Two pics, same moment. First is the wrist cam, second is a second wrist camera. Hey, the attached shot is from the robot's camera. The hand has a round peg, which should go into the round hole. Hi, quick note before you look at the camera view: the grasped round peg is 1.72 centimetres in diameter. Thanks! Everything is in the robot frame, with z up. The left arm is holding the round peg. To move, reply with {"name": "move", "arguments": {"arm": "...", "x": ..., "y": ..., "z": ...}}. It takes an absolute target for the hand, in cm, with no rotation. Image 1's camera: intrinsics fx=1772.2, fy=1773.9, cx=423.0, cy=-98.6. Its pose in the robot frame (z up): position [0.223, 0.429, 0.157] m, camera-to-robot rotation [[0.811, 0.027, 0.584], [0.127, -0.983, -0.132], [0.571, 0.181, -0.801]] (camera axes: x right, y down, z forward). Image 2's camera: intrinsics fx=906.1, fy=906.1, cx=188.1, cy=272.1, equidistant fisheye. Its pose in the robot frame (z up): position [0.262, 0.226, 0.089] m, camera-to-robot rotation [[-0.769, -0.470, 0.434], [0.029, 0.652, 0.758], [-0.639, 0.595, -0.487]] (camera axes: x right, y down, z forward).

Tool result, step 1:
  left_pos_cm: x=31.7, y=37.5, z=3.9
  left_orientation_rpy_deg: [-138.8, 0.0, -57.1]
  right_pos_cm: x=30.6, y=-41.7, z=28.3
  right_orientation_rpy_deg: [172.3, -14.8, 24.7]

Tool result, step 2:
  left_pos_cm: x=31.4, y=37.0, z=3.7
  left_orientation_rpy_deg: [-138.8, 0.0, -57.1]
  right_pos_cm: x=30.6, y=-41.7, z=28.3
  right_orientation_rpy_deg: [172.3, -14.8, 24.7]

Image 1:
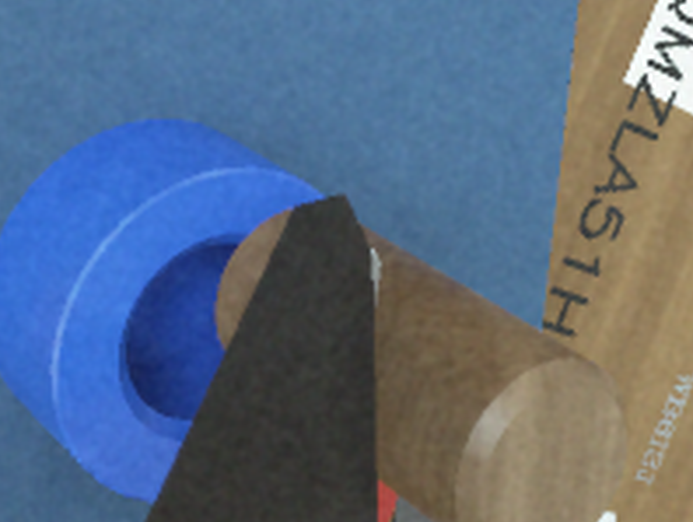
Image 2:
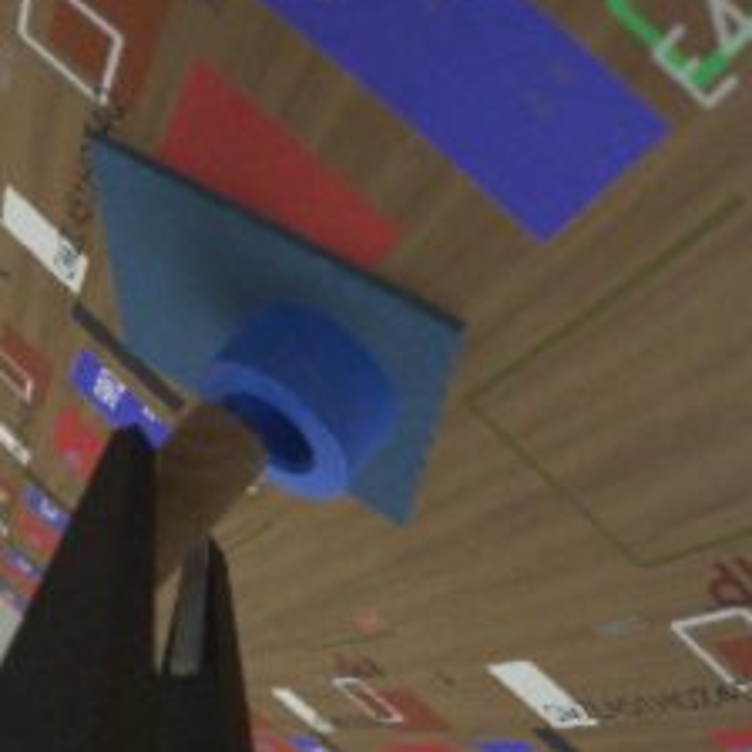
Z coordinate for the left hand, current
3.7 cm

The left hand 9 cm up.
{"name": "move", "arguments": {"arm": "left", "x": 31.4, "y": 37.0, "z": 12.7}}
